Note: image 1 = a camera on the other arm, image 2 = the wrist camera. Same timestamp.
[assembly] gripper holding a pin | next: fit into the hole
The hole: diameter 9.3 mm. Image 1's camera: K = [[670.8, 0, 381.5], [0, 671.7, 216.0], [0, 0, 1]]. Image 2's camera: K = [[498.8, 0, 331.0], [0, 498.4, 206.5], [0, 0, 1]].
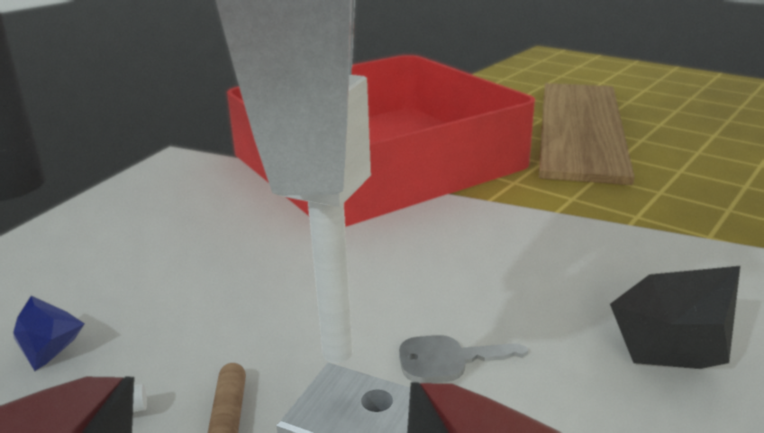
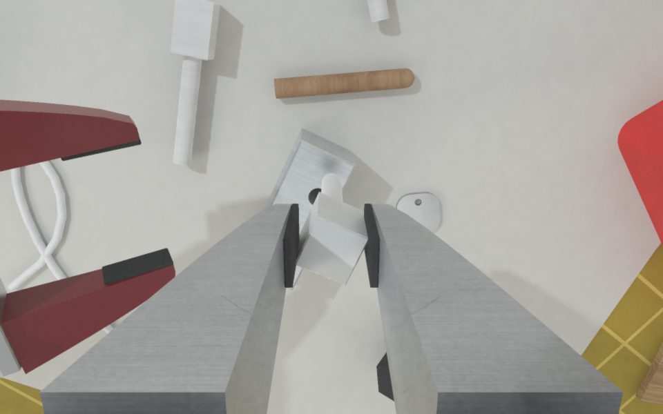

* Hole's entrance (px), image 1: [377, 400]
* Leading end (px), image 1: [337, 352]
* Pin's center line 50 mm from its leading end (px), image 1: [325, 200]
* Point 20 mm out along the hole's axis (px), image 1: [375, 345]
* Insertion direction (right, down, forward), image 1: [0.02, 0.88, 0.47]
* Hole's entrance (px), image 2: [317, 197]
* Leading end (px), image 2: [331, 182]
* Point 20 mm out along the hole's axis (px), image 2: [318, 210]
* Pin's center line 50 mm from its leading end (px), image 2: [331, 218]
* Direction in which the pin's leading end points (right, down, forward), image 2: [0.00, -0.31, 0.95]
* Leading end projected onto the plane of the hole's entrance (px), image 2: [330, 175]
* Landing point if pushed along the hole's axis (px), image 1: [339, 386]
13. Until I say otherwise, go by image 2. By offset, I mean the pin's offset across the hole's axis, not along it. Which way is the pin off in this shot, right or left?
It's off to the right.
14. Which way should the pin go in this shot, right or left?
It should go left.
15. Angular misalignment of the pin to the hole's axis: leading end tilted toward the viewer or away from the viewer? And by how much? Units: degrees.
Away, 0.6°
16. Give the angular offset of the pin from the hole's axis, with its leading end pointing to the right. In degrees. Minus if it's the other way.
+2.3
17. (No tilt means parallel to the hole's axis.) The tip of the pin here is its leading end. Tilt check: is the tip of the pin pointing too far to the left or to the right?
right
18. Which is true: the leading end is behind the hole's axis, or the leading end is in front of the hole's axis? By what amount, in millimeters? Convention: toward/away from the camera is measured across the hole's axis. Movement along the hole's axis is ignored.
In front, 10.4 mm
